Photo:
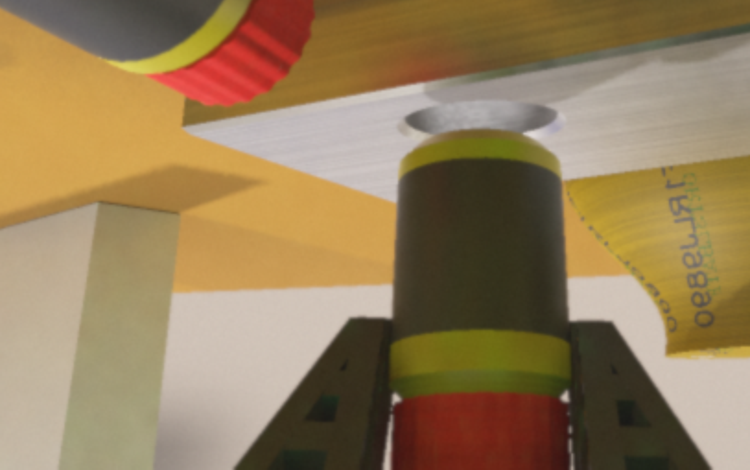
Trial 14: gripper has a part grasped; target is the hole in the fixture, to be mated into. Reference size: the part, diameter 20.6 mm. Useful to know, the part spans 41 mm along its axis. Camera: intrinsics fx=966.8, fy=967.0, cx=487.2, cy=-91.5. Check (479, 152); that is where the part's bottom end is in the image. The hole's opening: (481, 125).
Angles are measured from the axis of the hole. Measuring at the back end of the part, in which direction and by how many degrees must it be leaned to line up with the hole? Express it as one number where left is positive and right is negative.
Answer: -2°

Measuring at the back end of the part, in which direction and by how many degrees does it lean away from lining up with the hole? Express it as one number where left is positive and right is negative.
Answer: +2°
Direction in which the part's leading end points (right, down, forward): [-0.01, -0.82, 0.57]

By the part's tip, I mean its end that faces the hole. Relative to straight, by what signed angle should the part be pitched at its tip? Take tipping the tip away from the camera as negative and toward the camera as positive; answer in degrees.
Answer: +6°
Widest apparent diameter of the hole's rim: 153 px
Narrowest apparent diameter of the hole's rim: 42 px
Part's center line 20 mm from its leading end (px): (480, 319)
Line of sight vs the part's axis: 70 degrees
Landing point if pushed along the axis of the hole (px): (478, 98)
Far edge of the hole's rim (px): (482, 145)
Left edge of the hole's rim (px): (404, 128)
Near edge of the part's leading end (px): (479, 128)
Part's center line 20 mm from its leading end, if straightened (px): (485, 322)
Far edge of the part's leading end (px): (480, 174)

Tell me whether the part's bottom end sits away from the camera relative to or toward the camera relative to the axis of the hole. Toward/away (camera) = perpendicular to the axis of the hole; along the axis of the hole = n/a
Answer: Toward

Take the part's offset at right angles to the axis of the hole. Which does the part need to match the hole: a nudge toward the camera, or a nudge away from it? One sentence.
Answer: It needs a nudge away from the camera.
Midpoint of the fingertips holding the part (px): (480, 352)
